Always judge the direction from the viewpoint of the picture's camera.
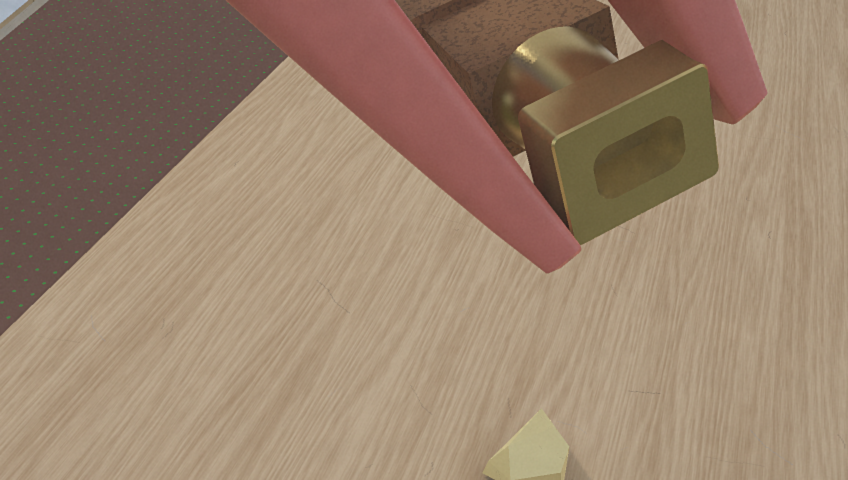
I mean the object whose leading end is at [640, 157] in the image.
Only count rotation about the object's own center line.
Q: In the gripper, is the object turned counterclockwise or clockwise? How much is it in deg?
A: Clockwise, 17°
